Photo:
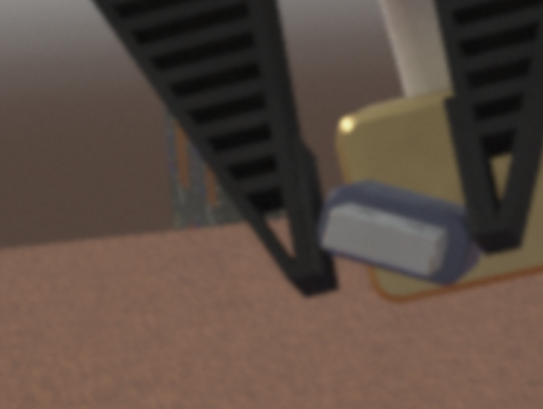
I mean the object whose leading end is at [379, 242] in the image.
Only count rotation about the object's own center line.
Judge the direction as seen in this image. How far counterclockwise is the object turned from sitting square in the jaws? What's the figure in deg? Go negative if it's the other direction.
-29
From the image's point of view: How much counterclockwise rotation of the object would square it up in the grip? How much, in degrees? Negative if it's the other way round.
29
